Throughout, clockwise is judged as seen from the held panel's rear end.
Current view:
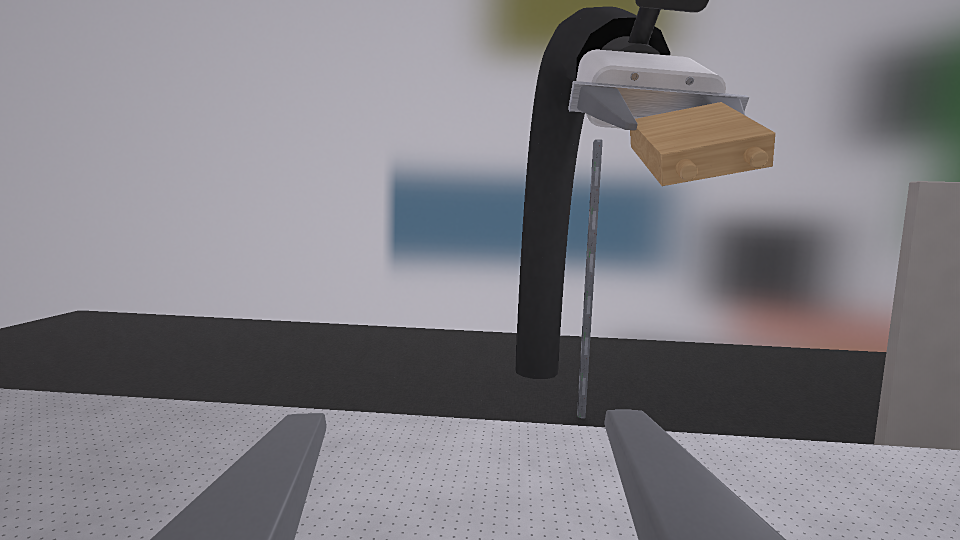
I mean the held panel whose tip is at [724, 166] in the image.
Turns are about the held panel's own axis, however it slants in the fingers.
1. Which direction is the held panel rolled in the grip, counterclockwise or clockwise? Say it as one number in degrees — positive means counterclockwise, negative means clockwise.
-16
